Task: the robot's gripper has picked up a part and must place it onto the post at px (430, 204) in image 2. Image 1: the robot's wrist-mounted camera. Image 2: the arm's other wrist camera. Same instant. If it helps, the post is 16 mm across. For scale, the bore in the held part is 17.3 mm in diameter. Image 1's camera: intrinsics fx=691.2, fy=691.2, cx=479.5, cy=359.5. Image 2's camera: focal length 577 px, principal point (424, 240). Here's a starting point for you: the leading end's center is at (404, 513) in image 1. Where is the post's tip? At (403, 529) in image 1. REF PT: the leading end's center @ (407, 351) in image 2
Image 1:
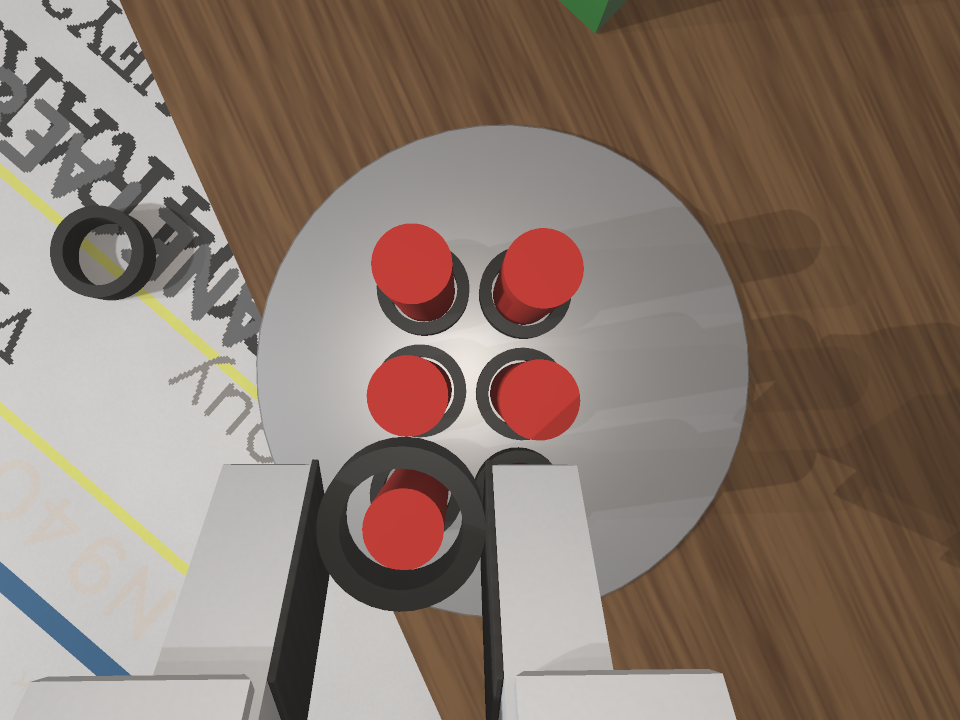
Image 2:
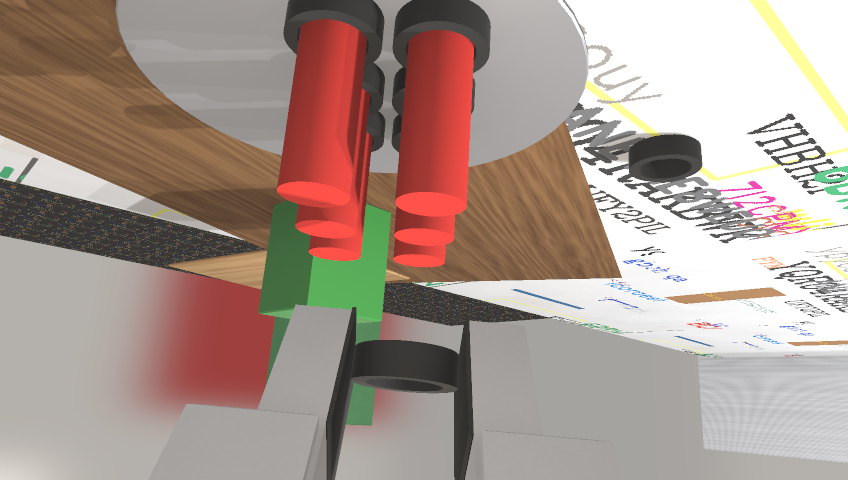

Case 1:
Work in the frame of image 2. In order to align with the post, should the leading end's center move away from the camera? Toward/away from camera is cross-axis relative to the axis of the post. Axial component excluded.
No
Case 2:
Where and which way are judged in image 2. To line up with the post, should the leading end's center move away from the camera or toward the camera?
Toward
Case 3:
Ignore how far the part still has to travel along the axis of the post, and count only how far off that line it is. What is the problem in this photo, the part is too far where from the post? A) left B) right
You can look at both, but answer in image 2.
A
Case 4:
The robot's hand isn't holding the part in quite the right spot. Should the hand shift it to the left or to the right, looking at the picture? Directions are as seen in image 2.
It should shift it to the right.
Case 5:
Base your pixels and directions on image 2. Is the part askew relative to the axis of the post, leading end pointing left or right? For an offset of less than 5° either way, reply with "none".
none
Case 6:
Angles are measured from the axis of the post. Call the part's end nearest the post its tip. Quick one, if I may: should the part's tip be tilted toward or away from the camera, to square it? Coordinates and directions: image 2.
Toward
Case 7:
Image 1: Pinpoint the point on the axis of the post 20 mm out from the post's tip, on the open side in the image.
(392, 556)
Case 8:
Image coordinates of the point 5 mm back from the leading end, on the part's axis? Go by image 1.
(402, 524)
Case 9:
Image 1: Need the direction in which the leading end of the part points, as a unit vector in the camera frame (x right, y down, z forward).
[-0.05, -0.08, 1.00]
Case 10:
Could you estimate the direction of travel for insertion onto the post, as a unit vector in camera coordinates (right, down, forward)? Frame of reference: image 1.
[-0.03, 0.02, 1.00]
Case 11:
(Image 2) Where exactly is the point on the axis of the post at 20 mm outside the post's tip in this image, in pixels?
(424, 293)
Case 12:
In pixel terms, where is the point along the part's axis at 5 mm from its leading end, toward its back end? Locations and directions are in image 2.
(405, 373)
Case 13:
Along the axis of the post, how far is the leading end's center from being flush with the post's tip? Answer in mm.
32 mm
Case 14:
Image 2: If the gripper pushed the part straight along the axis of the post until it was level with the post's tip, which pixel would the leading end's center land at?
(417, 217)
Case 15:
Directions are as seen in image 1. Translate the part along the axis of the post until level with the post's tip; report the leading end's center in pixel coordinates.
(418, 480)
